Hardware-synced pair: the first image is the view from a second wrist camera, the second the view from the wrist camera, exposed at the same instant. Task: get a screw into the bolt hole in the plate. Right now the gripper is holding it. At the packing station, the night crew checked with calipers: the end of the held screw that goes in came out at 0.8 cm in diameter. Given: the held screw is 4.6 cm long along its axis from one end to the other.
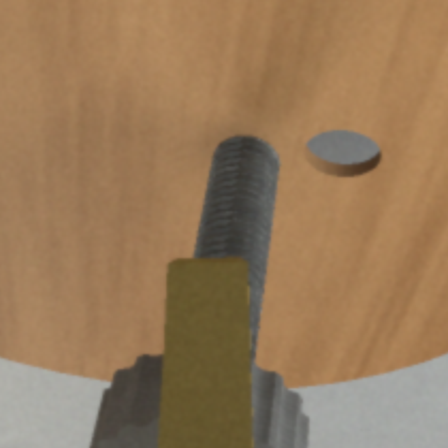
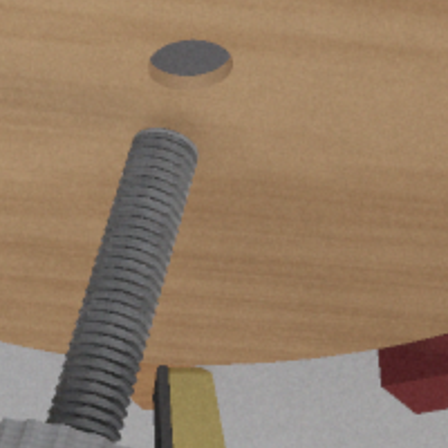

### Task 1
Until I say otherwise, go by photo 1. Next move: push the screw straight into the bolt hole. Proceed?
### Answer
No. Swing the screw's tail end 15 degrees away from the camera, pivoting on its tip. Move the screw 10.9 mm right and 1.1 mm away from the camera. Then slide it straight in.
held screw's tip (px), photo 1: (246, 160)
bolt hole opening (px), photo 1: (342, 154)
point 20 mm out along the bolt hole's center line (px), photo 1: (329, 302)
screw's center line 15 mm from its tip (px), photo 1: (232, 248)
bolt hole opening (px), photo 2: (190, 66)
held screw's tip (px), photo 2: (166, 146)
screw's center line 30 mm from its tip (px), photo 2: (95, 386)
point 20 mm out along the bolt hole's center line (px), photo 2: (195, 233)
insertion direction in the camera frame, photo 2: [0.02, -0.91, 0.42]
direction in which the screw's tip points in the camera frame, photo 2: [0.28, -0.87, 0.42]
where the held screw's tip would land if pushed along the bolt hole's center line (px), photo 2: (165, 122)
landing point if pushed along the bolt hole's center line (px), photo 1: (249, 138)
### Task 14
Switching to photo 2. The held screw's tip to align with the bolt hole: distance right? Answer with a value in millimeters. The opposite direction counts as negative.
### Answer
2.8
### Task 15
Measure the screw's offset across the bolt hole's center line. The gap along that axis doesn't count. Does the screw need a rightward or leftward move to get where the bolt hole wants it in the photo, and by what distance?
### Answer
Rightward, 2.8 mm
